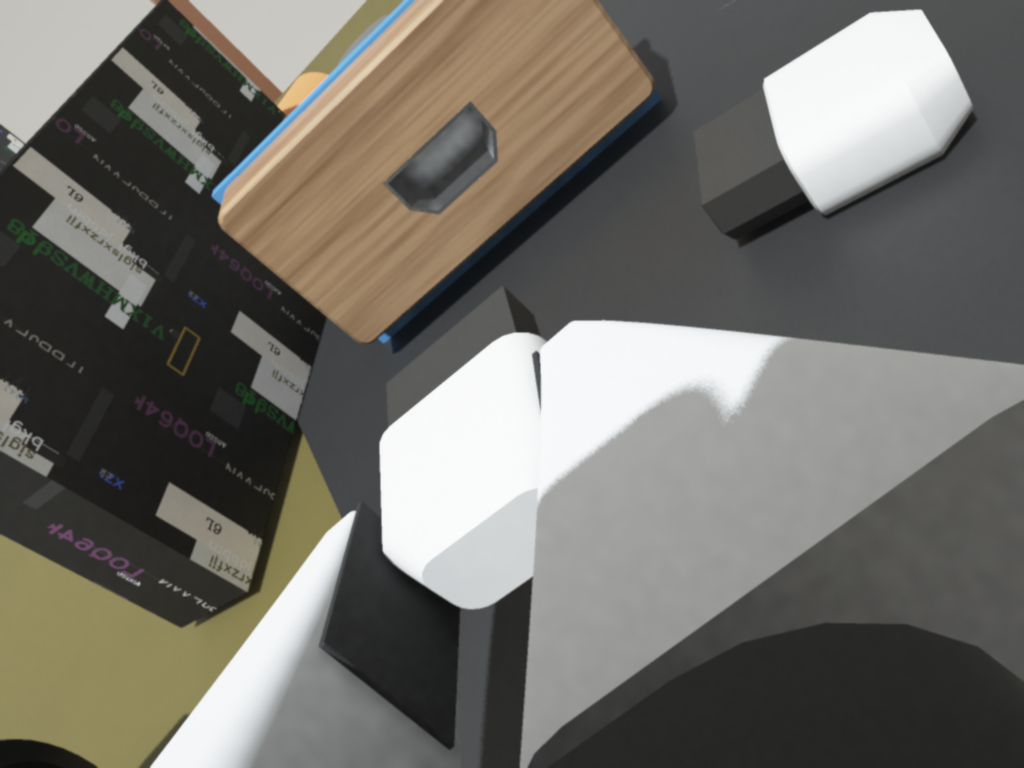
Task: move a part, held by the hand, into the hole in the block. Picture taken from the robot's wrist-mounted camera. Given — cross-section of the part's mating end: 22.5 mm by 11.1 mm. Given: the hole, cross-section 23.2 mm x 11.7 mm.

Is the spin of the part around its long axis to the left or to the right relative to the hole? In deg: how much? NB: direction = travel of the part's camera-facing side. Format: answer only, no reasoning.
Left, 1 degree

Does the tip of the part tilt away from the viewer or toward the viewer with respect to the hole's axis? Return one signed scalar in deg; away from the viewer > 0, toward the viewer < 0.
-2

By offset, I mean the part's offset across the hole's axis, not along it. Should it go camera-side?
Yes.

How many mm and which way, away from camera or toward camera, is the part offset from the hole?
3.7 mm away from the camera.

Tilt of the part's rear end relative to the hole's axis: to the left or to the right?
Left
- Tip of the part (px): (469, 357)
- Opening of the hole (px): (447, 165)
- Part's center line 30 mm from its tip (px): (496, 499)
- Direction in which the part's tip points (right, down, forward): [-0.14, -0.57, 0.81]
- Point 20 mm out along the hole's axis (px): (461, 198)
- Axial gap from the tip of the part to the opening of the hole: 69.1 mm
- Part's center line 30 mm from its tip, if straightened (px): (509, 488)
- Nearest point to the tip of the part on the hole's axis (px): (511, 318)
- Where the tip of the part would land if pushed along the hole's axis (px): (419, 193)
